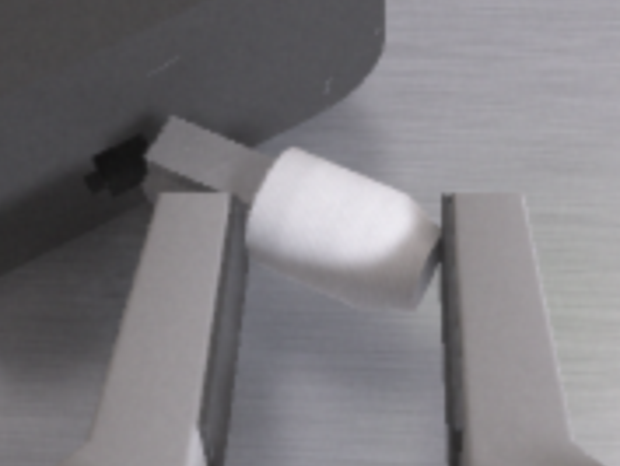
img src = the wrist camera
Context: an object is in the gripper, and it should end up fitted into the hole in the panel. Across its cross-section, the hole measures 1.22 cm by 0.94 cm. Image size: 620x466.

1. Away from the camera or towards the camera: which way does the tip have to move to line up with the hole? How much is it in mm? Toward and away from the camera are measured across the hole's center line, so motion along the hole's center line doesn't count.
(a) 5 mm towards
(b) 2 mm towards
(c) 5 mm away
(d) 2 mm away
c

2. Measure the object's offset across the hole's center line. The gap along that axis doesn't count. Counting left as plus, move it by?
5 mm

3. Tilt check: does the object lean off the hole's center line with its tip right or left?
Left

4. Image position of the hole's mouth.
[127, 166]

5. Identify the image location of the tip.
[166, 158]

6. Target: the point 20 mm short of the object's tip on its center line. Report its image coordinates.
[306, 219]

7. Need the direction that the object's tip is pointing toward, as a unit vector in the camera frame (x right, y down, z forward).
[-0.90, -0.39, 0.19]

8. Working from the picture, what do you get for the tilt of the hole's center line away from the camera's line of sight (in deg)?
60

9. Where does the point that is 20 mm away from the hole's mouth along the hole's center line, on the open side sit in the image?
[195, 288]

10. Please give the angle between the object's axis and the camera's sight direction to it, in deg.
67

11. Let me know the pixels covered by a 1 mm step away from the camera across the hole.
3.8

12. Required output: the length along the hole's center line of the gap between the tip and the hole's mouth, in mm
5

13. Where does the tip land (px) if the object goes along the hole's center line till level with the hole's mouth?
[150, 130]
